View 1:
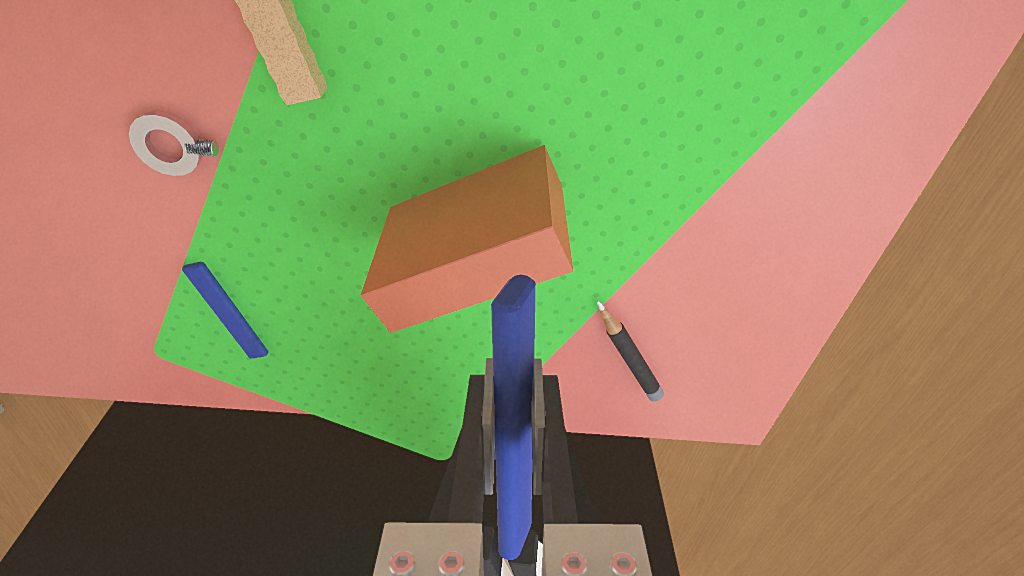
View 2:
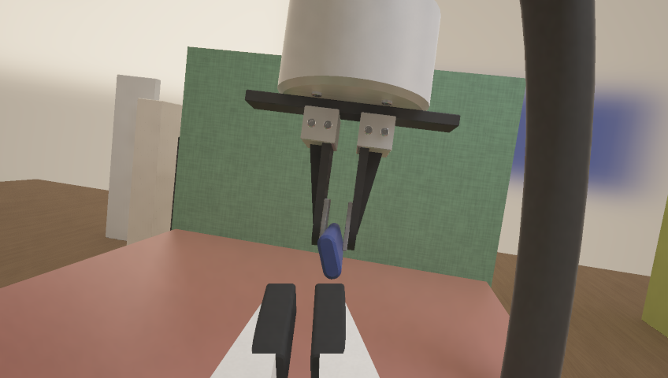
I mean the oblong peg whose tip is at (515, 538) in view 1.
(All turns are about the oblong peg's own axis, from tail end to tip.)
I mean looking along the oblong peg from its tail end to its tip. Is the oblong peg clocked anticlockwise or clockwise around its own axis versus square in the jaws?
clockwise
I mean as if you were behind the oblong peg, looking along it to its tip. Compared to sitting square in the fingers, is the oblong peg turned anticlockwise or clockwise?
clockwise
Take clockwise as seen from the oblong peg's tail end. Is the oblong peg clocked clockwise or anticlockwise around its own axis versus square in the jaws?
clockwise
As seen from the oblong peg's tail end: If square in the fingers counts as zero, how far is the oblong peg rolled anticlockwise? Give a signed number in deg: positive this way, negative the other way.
-20.0
